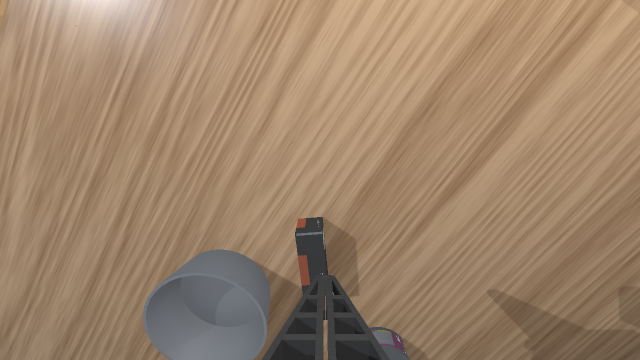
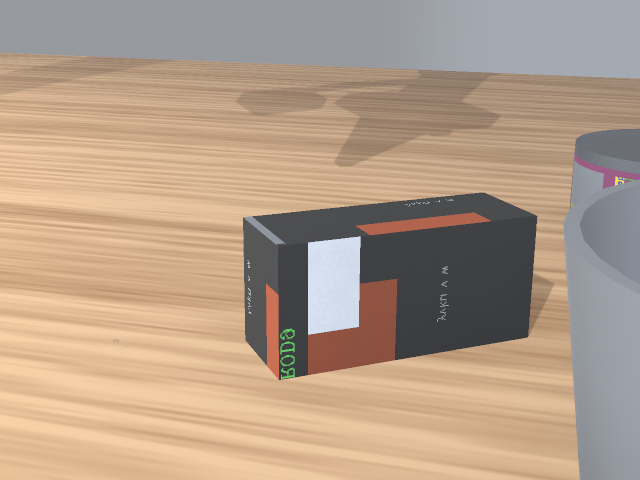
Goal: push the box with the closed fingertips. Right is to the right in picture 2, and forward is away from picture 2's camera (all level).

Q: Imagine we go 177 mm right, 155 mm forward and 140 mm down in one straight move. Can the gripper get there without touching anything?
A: Yes.
